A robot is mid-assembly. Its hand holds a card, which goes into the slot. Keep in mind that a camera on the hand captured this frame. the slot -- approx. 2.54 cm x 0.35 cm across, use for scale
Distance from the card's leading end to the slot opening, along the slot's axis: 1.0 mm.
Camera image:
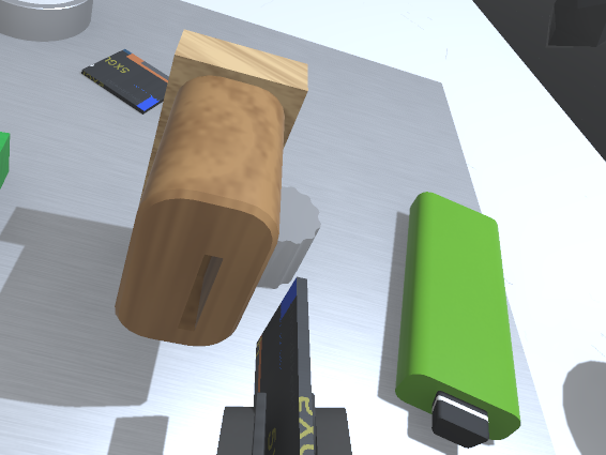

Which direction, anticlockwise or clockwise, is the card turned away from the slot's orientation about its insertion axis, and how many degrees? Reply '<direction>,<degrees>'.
clockwise,2

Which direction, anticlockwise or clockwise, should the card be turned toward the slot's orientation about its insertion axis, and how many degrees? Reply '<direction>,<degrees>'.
anticlockwise,2

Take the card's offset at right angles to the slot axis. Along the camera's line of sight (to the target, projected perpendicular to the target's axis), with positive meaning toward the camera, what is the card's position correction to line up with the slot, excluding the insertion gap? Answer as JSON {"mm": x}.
{"mm": 1.5}

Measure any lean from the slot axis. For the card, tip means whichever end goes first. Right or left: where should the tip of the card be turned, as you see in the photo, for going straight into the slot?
right

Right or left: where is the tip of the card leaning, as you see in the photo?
left

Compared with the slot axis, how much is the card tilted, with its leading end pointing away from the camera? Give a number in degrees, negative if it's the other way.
0

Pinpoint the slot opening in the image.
(199, 295)

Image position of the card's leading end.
(280, 312)

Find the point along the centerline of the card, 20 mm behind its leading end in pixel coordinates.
(279, 427)

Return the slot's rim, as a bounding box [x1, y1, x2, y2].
[177, 254, 223, 331]

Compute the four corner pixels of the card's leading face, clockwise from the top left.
(296, 275), (307, 278), (266, 343), (256, 342)

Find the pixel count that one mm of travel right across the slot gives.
5.2

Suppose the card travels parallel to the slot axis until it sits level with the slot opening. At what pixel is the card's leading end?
(280, 307)

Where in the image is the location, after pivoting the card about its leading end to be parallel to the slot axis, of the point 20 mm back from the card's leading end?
(275, 426)
